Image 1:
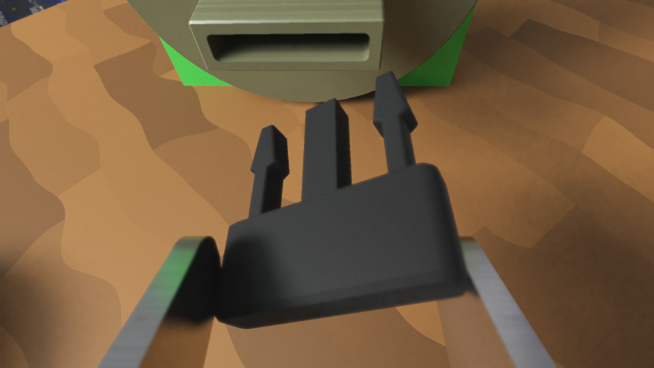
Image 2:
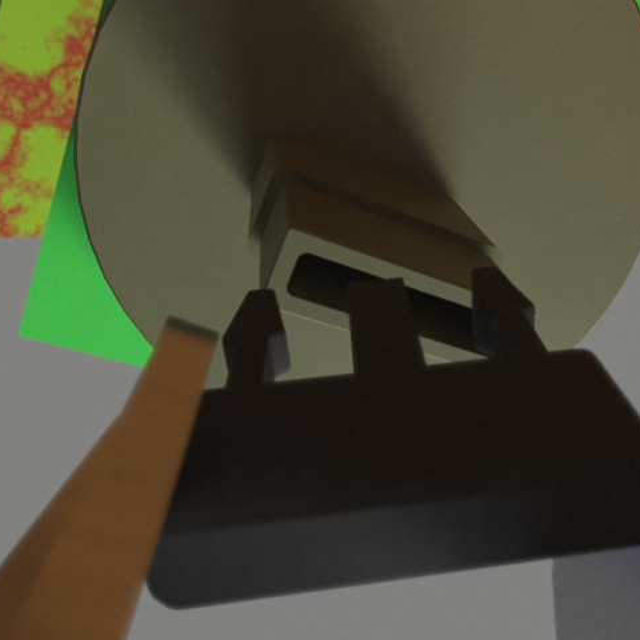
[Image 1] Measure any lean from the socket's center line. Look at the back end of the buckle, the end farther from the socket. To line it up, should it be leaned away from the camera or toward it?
Away
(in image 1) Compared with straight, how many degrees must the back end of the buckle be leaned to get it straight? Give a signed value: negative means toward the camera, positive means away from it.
+3°
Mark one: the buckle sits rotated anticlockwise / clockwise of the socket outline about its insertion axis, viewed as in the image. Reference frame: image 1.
anticlockwise
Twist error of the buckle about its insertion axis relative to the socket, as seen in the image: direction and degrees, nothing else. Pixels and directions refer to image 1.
counterclockwise 27°
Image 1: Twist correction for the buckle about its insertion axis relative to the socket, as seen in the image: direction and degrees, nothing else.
clockwise 27°
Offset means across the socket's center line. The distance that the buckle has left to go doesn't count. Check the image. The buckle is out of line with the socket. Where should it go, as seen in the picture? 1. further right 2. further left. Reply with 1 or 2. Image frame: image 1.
2
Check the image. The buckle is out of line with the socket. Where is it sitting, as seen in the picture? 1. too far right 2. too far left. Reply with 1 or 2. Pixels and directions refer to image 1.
1
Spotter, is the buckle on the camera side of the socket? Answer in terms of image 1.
No
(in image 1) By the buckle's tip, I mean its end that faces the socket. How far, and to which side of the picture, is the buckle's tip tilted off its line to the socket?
3° to the left
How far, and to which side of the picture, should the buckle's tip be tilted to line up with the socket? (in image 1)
3° to the right
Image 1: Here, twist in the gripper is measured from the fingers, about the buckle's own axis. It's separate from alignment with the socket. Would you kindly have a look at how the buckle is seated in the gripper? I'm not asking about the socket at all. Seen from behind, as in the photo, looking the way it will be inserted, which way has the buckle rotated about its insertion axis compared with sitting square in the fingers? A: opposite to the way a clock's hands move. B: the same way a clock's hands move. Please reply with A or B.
A
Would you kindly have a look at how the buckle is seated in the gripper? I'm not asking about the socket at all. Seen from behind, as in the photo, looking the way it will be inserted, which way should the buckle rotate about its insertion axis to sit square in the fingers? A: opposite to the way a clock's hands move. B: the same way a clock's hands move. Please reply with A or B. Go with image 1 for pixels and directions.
B
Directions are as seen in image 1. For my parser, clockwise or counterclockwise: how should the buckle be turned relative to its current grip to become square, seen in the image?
clockwise
